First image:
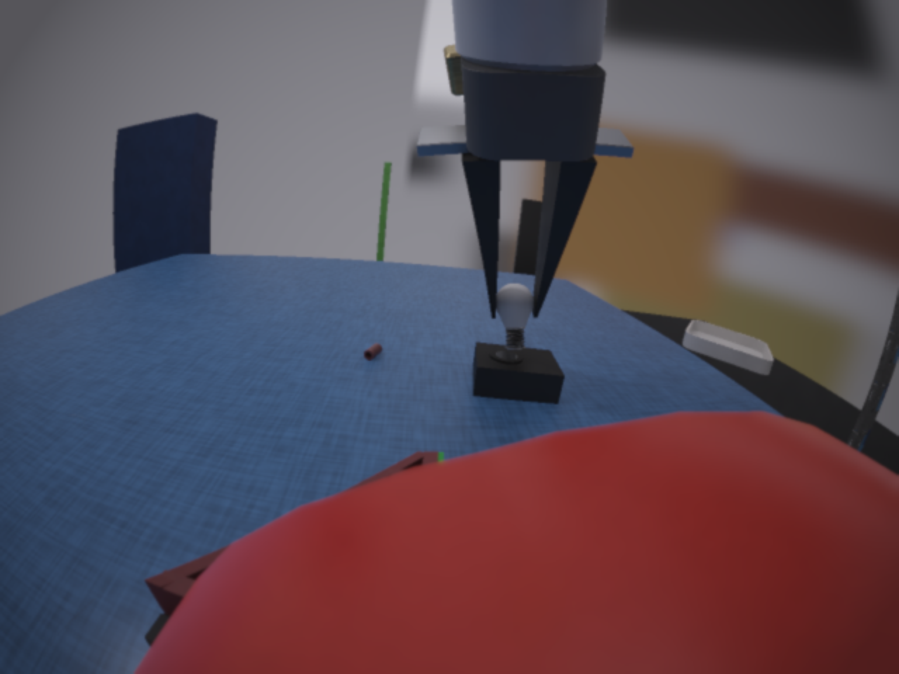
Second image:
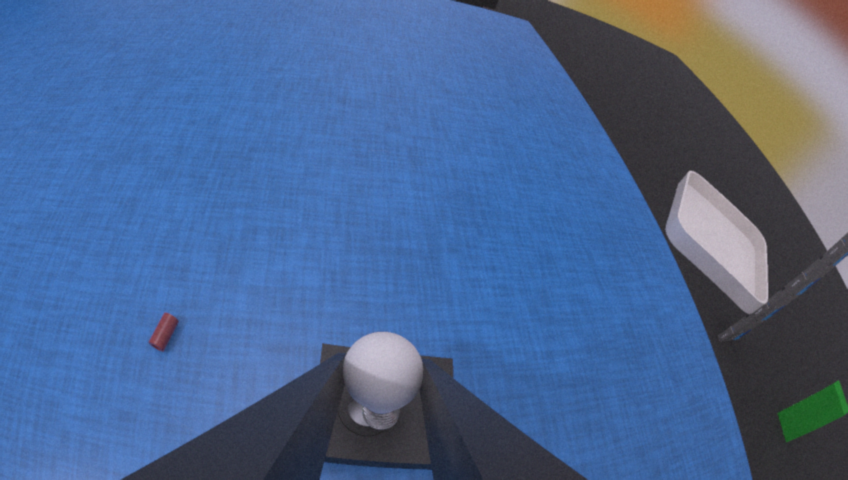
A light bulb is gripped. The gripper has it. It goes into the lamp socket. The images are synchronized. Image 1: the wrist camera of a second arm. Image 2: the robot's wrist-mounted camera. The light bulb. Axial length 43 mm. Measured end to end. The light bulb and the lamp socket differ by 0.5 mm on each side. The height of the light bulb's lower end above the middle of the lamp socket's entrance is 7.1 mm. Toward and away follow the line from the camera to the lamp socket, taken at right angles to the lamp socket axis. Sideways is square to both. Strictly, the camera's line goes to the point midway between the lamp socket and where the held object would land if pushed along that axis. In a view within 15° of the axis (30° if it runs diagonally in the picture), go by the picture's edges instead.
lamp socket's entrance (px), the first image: x=506, y=355
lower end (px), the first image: x=515, y=348
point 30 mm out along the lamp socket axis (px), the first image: x=513, y=312
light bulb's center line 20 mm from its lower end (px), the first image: x=514, y=318
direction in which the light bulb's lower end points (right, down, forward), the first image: [0.03, 1.00, 0.09]
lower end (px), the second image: x=380, y=414
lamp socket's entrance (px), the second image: x=366, y=407
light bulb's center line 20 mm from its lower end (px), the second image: x=382, y=387
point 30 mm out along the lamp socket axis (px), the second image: x=379, y=385
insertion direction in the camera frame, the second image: [-0.26, 0.60, 0.76]
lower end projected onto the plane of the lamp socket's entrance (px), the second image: x=377, y=418
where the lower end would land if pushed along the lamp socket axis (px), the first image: x=513, y=358
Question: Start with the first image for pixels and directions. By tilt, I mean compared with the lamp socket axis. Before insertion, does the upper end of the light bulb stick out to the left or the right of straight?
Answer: left
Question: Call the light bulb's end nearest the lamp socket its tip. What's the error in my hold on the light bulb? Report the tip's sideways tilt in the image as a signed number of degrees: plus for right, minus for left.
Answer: 10°
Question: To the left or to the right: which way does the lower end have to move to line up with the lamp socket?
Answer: left
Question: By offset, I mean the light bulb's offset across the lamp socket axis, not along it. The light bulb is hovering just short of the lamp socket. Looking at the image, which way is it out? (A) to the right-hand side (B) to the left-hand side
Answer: A
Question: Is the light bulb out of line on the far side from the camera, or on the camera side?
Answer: On the camera side, 3.2 mm.
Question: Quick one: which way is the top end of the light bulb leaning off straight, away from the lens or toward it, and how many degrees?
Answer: Away from the lens, 12°
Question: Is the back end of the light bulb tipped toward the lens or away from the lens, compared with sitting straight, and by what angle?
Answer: Away from the lens, 12°
